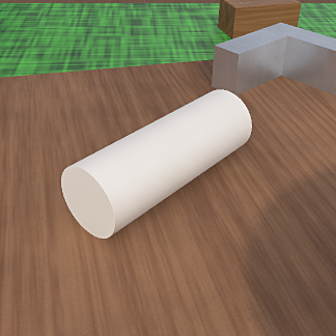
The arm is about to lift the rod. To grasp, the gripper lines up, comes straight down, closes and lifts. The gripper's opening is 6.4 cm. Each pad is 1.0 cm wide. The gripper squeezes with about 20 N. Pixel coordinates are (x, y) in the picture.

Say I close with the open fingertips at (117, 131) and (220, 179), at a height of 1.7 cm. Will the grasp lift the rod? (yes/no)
yes
